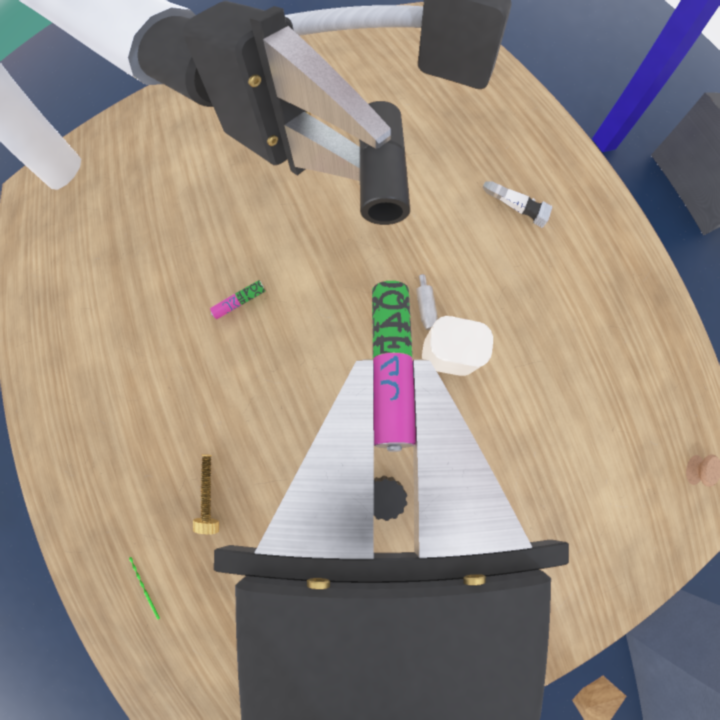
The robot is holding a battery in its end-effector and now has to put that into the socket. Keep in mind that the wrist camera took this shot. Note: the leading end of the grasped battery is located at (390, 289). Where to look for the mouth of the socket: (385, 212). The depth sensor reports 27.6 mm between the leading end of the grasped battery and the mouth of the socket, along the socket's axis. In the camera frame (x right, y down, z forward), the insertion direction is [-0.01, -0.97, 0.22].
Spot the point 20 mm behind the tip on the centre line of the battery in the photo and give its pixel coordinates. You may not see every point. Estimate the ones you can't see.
(392, 354)
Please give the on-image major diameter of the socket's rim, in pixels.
35
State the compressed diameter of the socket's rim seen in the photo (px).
19
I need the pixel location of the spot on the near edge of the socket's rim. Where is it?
(384, 202)
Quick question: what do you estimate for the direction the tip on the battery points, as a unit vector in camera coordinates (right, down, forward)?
[0.00, -0.94, 0.35]
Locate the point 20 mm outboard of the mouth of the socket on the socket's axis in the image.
(387, 267)
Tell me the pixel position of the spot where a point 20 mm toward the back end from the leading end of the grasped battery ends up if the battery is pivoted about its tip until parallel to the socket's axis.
(392, 357)
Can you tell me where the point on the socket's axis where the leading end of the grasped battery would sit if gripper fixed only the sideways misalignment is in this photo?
(388, 291)
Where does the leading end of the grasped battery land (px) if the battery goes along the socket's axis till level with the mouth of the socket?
(386, 209)
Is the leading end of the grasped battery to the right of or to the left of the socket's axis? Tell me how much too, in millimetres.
0.5 mm right
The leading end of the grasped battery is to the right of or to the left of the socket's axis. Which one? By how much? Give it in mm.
0.5 mm right
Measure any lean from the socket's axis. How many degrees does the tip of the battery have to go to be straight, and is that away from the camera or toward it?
7.5°, toward the camera
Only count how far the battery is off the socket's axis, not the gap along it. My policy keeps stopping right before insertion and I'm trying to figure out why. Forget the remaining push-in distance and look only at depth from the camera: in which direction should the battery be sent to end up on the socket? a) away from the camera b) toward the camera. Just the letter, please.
a
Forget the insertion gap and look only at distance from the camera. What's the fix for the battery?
Move it away from the camera.
